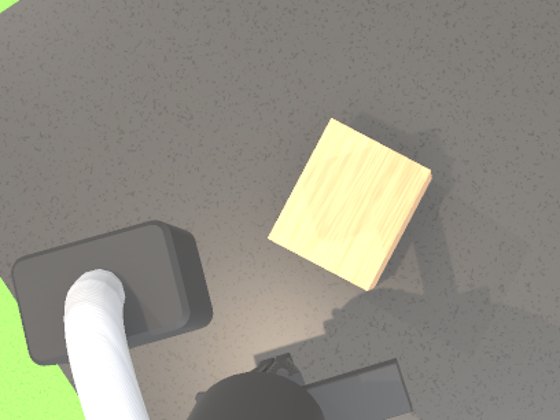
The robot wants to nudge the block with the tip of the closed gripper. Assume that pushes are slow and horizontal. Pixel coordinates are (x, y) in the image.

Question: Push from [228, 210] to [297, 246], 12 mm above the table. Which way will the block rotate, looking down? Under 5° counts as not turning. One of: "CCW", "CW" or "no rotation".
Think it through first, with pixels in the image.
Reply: In the image, it goes mostly right.
The center of mass is at [354, 207].
The push's line passes below the center of mass.
Pushing right, below the center of mass, turns it counterclockwise.
Answer: CCW
